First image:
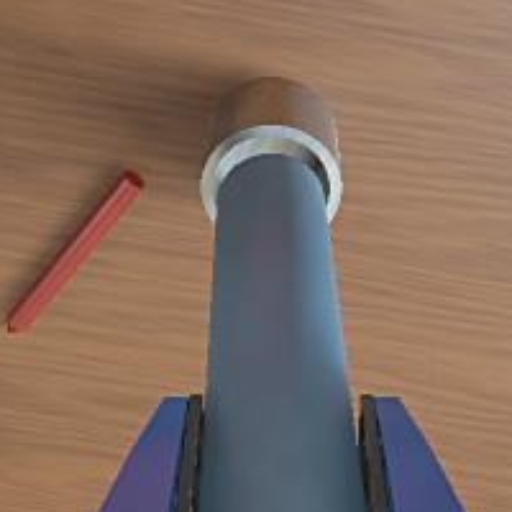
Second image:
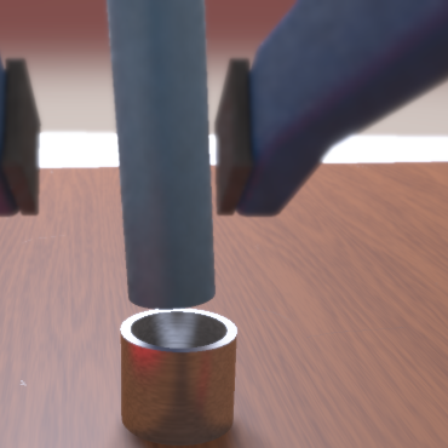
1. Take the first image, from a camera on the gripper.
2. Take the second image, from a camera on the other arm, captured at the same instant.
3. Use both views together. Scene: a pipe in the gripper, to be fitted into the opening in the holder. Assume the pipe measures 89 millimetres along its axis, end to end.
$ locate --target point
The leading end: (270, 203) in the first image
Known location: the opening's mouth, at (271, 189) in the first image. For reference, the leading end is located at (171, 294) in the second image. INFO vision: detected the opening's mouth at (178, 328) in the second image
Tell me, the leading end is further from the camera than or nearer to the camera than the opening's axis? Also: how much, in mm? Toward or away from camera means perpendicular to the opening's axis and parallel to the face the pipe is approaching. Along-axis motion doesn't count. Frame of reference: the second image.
0.5 mm nearer
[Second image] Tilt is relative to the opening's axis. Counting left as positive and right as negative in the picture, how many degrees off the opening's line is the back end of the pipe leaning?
4°
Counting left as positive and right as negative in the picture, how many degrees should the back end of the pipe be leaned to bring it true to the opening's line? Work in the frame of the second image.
-4°
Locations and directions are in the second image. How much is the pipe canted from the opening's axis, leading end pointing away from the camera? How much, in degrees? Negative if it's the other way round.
0
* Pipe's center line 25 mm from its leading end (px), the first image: (273, 276)
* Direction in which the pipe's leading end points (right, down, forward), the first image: [-0.02, -0.49, 0.87]
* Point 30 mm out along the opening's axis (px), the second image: (181, 186)
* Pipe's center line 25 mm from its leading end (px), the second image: (165, 173)
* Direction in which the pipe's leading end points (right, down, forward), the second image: [0.07, 0.94, 0.32]
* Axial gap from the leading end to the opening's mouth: 7.7 mm
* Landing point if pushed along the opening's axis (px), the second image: (171, 329)
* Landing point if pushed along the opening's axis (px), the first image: (271, 181)
